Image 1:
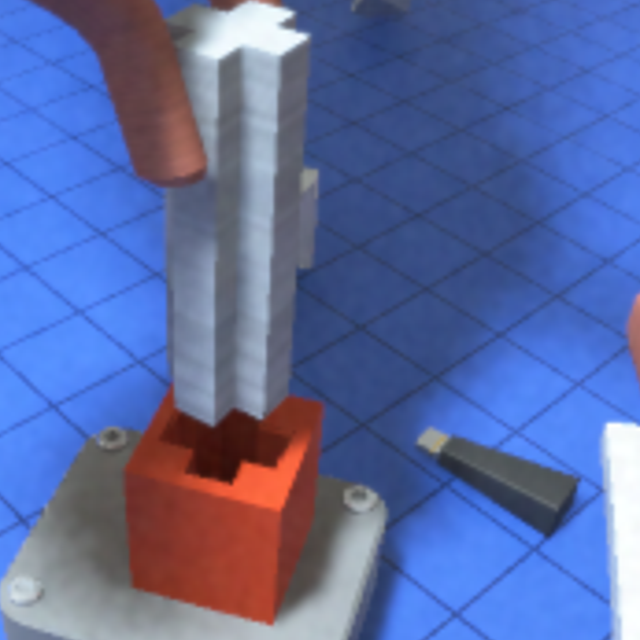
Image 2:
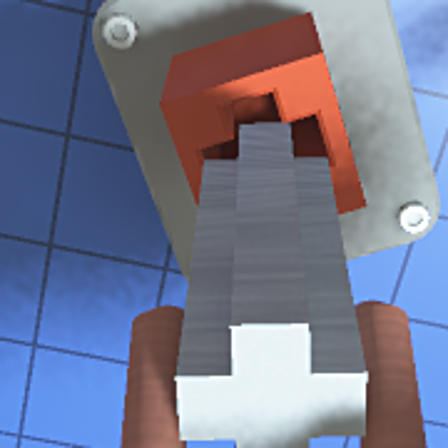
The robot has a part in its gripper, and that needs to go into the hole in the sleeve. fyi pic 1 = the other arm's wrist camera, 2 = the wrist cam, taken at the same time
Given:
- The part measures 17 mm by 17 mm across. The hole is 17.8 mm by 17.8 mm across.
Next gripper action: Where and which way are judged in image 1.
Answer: Turn the part 16° counterclockwise, as seen from its tail end. Then slide it straight in.

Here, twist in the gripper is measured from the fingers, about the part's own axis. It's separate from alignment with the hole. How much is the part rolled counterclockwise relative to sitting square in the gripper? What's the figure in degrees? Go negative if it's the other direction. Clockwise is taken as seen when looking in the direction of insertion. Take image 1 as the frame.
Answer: 0

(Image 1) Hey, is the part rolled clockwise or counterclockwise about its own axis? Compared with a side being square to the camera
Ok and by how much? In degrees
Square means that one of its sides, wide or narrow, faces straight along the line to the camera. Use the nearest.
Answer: clockwise, 34°
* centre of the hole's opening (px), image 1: (226, 436)
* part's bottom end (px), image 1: (227, 384)
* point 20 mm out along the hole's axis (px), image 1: (228, 336)
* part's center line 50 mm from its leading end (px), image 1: (234, 79)
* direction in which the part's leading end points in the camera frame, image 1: [-0.02, 0.80, 0.60]
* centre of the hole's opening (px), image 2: (265, 156)
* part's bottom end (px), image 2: (266, 182)
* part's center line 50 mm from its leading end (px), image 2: (270, 367)
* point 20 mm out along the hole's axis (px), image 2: (268, 207)
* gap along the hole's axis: 10.5 mm
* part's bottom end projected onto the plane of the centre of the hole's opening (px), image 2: (265, 157)
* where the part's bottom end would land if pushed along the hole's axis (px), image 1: (226, 435)

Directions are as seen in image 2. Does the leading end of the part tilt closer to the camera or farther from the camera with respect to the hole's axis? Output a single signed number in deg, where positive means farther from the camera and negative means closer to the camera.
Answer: 0

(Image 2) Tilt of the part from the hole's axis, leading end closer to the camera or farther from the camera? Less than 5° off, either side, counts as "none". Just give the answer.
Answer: none
